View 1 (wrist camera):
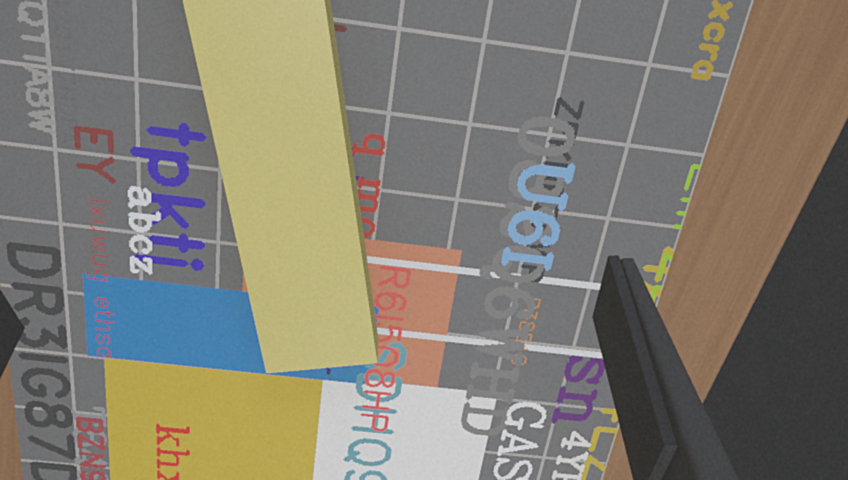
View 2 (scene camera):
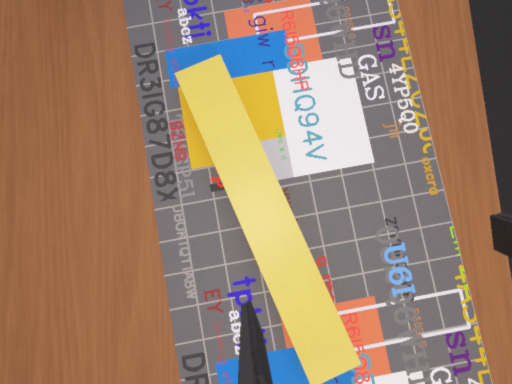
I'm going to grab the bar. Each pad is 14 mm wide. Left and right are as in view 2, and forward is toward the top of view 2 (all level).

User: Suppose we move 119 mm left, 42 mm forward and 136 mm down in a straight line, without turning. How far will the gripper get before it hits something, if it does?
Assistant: About 152 mm
